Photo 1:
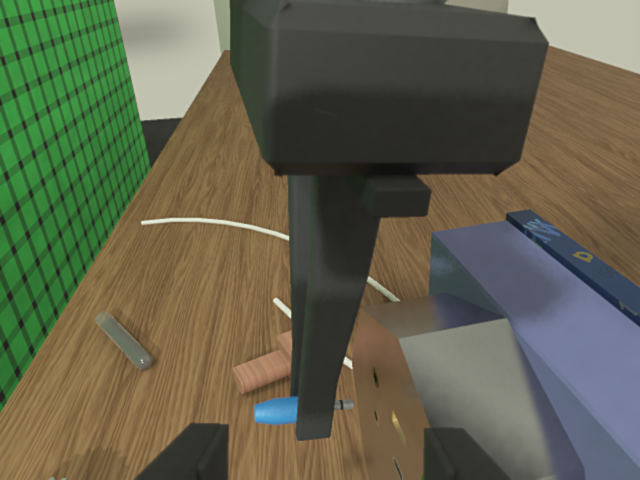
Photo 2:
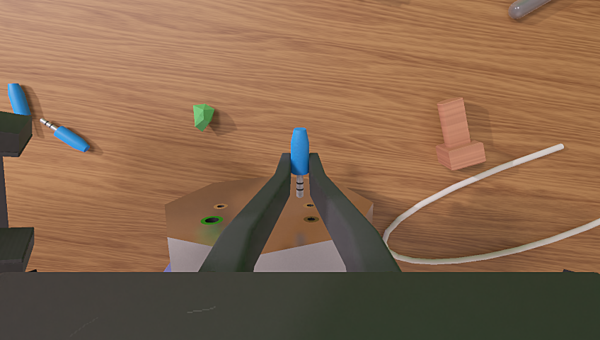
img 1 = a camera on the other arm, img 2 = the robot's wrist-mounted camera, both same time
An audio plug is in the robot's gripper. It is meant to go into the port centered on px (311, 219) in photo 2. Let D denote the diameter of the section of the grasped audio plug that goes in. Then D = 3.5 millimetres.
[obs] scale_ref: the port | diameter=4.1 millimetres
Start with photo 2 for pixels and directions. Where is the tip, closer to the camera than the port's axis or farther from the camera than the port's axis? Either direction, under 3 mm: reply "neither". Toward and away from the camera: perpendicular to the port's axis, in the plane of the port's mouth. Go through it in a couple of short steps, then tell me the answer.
Photo 2: tip at (300, 196), port at (311, 219)
Photo 1: tip at (353, 403), port at (375, 377)
Let g be the gap along the axis, d the offset away from photo 2's camera, and s the offset to the right in photo 2
s ≈ -5.8 mm
In photo 2 it looks 11.6 mm out along the axis: 0.92 g + 0.39 d + 0.01 s = 11.6
In photo 1 it looks 7.6 mm across the axis (down is positive): 0.71 d - 0.71 s = 7.6
Solving: g = 10.6 mm, d = 4.9 mm
Final answer: farther
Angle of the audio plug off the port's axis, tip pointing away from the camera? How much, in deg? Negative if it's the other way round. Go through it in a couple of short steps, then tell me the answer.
If it were straight, the audio plug would be seen about 71° from end-on
It's seen about 63° from end-on
Its tail end leans 71 - 63 = 8° closer to the camera, so its tip points farther from the camera
Final answer: 8
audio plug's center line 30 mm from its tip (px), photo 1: (272, 411)
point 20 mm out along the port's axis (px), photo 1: (324, 388)
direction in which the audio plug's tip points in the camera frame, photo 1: [0.98, -0.03, 0.21]
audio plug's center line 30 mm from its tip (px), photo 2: (300, 141)
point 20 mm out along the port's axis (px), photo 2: (311, 182)
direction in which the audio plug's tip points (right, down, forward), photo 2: [0.00, 0.93, 0.38]
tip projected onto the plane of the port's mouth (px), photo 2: (300, 215)
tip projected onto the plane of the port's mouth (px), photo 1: (380, 398)
